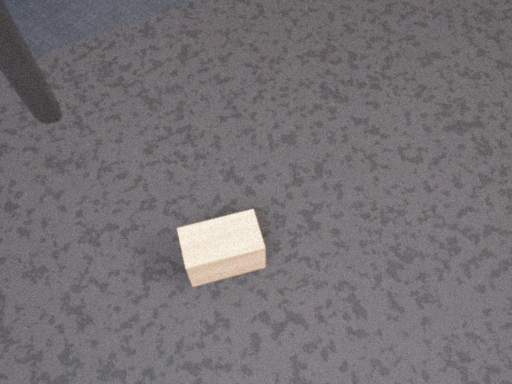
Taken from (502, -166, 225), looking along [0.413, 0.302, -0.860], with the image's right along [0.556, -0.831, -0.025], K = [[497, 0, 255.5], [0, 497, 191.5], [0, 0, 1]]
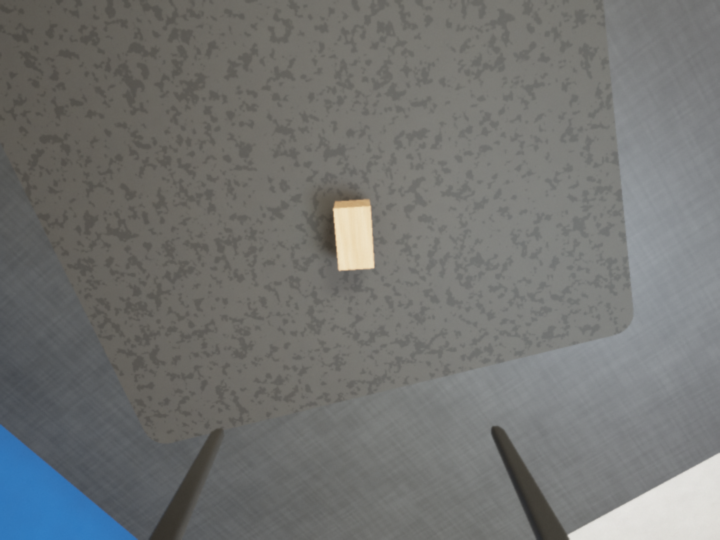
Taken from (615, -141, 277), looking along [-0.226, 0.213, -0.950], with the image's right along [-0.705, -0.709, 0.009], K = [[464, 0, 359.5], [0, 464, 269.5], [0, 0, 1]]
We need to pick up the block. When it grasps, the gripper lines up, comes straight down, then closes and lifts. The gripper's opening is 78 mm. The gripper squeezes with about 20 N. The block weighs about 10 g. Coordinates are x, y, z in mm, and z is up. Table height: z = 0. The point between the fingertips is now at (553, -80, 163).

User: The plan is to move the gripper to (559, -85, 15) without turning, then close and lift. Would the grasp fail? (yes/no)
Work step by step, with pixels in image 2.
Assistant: Open fingertips: (288, 260) and (420, 259)
Their height above the table: 15 mm
Way in: clear.
The fingers overlap it by 8 mm from their tips.
Width at the pads: 20 mm
Once gripped, the pads press on it head-on.
Weight: about 10 g
Center of mass: (354, 234), 15 mm horizontally from the middle of where it's gripped
The pads can hold that.
Answer: no

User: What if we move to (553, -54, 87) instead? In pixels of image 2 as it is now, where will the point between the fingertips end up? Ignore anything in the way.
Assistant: (316, 359)
